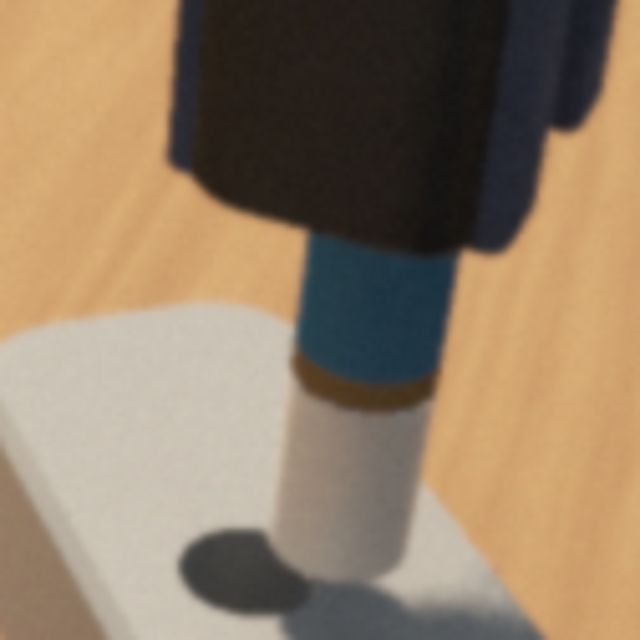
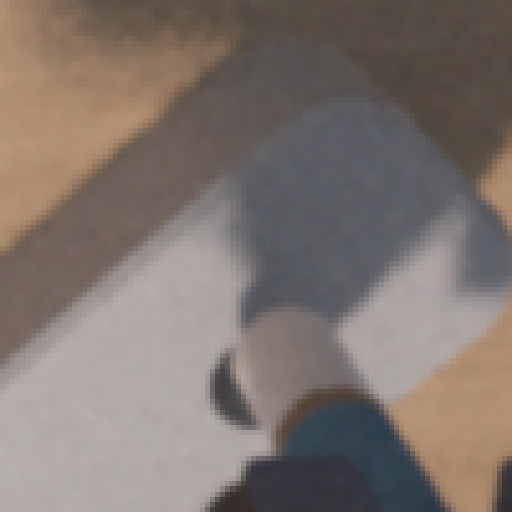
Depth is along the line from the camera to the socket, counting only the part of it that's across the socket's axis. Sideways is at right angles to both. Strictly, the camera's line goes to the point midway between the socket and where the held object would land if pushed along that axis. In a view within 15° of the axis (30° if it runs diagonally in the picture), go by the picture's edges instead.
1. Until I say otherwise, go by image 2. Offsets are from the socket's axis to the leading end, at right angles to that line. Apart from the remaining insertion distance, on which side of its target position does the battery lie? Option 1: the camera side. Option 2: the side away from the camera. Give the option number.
1
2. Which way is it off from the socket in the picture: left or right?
Right
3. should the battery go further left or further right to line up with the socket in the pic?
further left
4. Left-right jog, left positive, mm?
3 mm
